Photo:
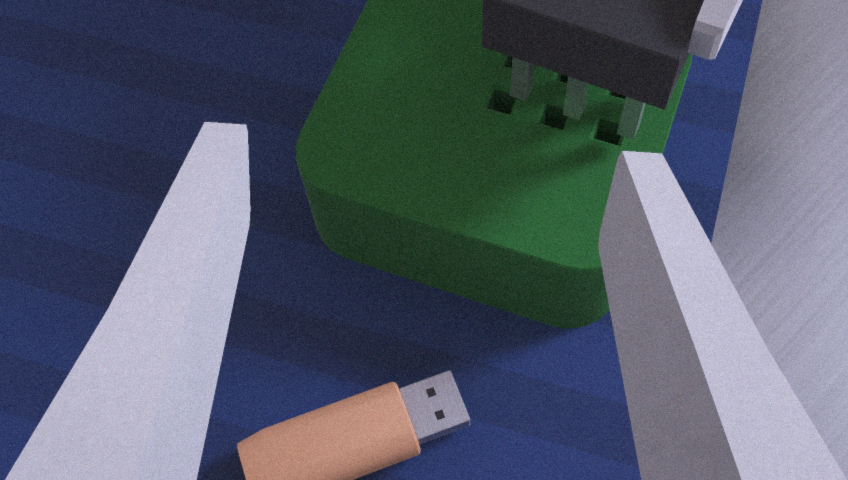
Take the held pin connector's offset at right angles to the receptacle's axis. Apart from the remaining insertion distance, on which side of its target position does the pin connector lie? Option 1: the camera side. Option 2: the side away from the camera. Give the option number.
1
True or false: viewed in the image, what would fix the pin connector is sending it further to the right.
False
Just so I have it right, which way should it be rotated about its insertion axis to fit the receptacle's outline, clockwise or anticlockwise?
Anticlockwise
